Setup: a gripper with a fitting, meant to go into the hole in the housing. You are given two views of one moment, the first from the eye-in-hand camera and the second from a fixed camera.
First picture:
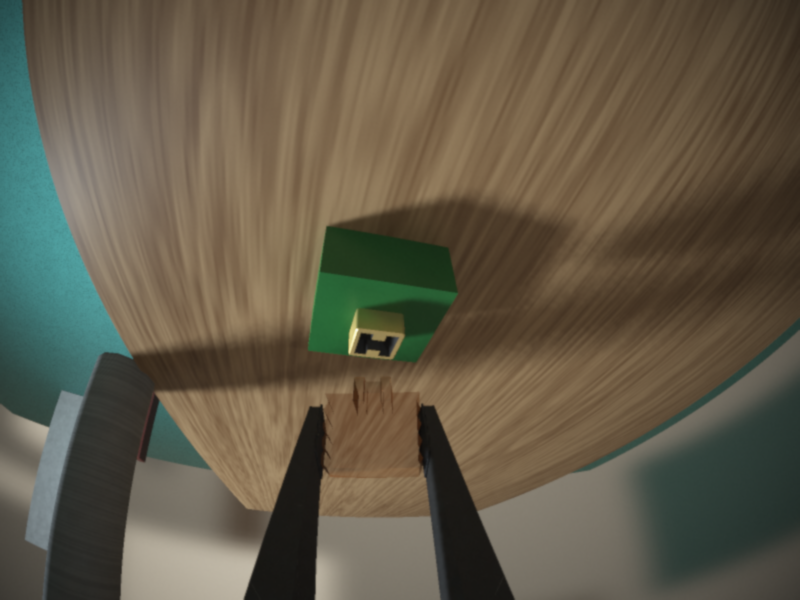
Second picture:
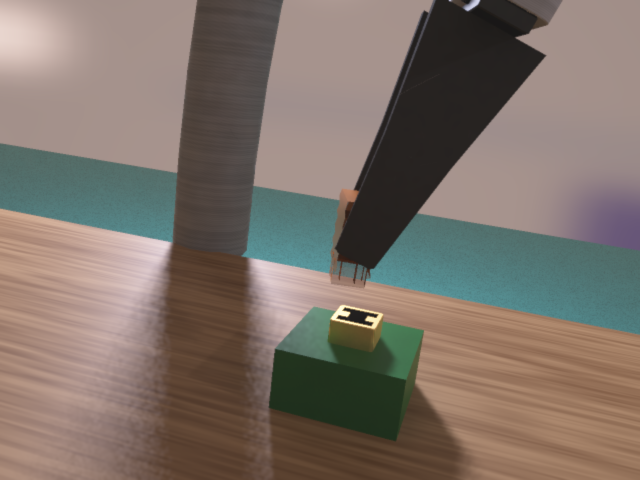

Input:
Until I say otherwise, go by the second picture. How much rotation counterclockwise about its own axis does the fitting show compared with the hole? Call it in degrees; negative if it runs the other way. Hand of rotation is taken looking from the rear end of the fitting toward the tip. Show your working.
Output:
Across its tip, its midline runs from [330, 279] to [362, 283]
Matched to the hole, that would run from [331, 277] to [361, 284]
So it's rolled about 18° counterclockwise
=> 18
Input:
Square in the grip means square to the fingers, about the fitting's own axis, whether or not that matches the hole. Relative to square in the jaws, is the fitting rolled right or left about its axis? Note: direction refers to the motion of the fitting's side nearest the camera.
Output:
right
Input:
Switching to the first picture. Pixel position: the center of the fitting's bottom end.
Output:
[374, 385]
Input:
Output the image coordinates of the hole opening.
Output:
[375, 345]
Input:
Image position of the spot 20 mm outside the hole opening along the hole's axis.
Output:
[376, 388]
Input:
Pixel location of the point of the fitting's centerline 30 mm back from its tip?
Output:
[372, 454]
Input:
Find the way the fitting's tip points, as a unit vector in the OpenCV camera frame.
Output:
[-0.02, -0.74, 0.67]
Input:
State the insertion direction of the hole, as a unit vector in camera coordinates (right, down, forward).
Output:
[-0.05, -0.76, 0.64]
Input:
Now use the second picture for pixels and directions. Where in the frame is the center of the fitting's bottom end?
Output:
[346, 281]
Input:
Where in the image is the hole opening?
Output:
[357, 316]
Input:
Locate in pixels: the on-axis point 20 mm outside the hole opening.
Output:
[363, 273]
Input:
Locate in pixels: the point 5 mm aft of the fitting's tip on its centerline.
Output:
[348, 270]
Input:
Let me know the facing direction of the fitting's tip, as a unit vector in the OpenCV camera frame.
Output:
[-0.15, 0.96, 0.22]
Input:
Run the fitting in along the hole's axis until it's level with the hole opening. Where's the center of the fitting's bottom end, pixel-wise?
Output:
[342, 313]
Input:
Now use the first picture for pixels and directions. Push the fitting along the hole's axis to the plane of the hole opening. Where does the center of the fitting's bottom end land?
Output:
[373, 354]
